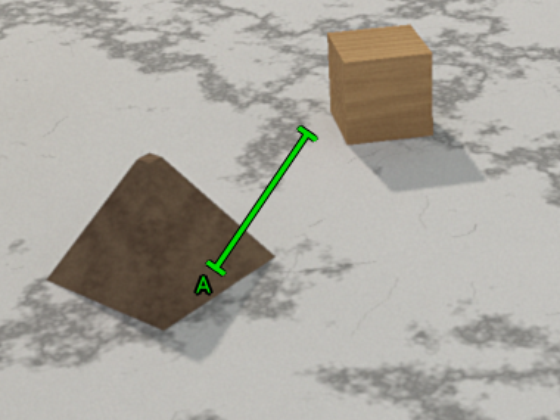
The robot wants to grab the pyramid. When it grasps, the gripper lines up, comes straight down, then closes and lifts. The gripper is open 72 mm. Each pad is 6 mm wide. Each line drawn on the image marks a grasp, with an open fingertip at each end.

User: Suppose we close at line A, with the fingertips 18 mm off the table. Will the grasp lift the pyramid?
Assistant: No
